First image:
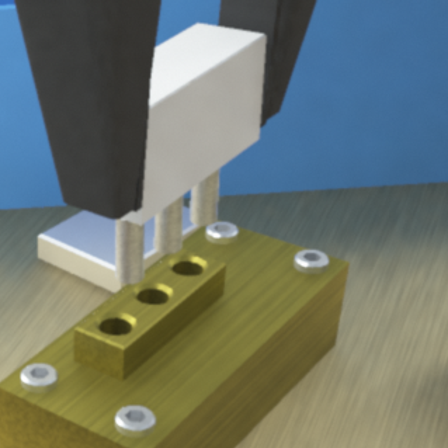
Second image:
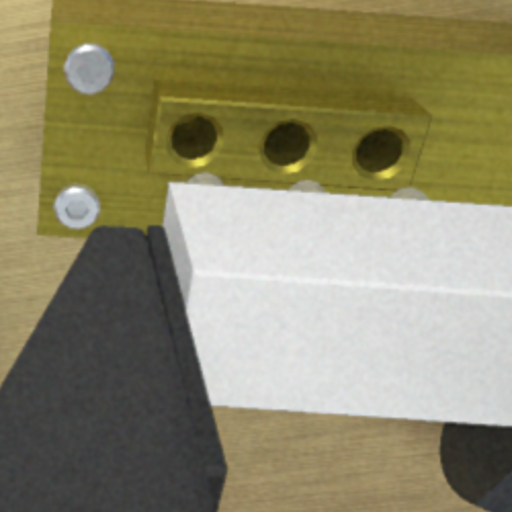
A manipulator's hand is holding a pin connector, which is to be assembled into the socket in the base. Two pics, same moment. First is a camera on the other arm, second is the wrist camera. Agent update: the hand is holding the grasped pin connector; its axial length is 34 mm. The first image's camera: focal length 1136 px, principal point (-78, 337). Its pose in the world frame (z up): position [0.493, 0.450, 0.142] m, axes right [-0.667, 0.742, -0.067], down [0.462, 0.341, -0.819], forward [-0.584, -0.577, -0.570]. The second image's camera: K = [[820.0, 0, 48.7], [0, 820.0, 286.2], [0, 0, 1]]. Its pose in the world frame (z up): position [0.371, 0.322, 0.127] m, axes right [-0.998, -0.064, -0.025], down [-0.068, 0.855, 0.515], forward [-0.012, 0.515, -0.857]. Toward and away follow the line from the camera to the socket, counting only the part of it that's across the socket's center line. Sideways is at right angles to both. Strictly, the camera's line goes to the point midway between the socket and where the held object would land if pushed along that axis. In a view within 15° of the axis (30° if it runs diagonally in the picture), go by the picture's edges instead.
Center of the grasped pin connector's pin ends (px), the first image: (167, 247)
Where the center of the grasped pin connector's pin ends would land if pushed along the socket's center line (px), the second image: (284, 164)

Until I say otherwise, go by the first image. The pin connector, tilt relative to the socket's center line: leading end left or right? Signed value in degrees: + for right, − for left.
+2
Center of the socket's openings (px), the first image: (153, 293)
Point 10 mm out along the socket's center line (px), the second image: (307, 178)

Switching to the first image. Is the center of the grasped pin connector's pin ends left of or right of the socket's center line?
Right

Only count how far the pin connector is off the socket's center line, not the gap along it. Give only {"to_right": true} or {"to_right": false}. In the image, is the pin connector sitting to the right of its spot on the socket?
{"to_right": true}
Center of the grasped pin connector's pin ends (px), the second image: (304, 198)
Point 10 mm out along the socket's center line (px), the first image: (155, 246)
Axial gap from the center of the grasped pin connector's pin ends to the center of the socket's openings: 10.6 mm

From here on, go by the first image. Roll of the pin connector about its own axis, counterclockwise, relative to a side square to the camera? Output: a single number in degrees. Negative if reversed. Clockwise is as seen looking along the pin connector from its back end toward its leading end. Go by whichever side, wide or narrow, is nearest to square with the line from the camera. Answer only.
-31
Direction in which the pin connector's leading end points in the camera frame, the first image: [0.10, 0.83, 0.55]

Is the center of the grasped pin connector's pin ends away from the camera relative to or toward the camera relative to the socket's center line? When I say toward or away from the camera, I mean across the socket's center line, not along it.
Toward

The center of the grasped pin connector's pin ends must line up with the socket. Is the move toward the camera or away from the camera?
Away
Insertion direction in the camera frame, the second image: [0.03, -0.51, 0.86]

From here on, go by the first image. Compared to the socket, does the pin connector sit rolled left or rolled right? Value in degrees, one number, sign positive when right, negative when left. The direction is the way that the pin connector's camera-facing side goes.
0
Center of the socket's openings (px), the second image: (288, 146)
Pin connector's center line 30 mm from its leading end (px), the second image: (390, 333)
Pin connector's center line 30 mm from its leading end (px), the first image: (171, 85)
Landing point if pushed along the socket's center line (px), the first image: (164, 297)
